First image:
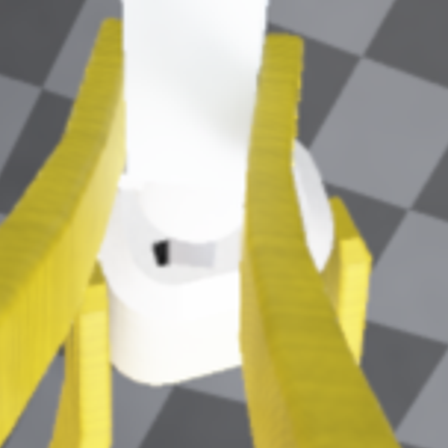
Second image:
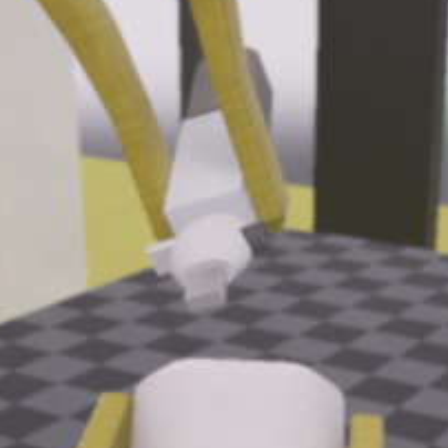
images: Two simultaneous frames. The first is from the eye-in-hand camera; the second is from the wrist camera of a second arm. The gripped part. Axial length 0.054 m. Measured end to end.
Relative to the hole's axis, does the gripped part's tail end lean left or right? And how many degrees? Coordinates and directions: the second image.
right, 3°
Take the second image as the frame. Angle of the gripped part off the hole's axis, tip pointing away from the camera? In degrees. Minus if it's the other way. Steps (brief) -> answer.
Tip at (204, 301)
30 mm back along its center line: (223, 164)
If it were straight, that would be at (215, 92)
The difference has a component of 59.8 px farther from the camera
At about 5.71 px/mm, that's 59.8 / 5.71 = 10.5 mm
Its tail end leans asin(10.5 / 30) = 20° that way, so its tip points closer to the camera
So: -20
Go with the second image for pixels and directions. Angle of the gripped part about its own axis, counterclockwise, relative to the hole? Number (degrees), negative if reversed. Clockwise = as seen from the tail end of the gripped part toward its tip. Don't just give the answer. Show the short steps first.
Across its tip, its midline runs from (187, 306) to (221, 296)
Matched to the hole, that would run from (185, 300) to (223, 303)
So it's rolled about 23° clockwise
So: -23
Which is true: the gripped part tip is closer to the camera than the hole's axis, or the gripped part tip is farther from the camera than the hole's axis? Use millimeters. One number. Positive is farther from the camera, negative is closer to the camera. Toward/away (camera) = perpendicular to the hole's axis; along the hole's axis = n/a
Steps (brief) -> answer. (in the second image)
The second image: tip at (204, 301), hole at (200, 375)
The first image: tip at (193, 258), hole at (177, 249)
Let g be the gap along the axis, d the offset away from the second image's camera, and s the offset to the right in the second image
s ≈ 0.0 mm
In the second image it looks 7.9 mm out along the axis: 0.86 g - 0.51 d = 7.9
In the first image it looks -0.4 mm out along the axis: 0.29 g + 0.85 d + 0.45 s = -0.4
Solving: g = 7.4 mm, d = -3.0 mm
So: -3.0
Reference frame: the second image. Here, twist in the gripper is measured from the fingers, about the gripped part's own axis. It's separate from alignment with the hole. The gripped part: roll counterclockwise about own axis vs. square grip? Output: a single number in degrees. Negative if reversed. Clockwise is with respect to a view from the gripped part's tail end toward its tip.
0
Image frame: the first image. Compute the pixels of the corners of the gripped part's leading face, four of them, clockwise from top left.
(171, 247), (217, 251), (215, 269), (168, 264)
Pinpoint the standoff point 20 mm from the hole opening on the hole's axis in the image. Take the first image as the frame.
(192, 176)
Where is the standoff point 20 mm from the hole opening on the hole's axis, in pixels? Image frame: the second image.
(208, 224)
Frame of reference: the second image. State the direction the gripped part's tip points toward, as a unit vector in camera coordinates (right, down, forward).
[-0.02, 0.64, -0.77]
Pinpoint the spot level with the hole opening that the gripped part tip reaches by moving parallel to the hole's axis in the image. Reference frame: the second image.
(201, 360)
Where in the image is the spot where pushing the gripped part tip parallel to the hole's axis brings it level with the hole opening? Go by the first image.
(187, 281)
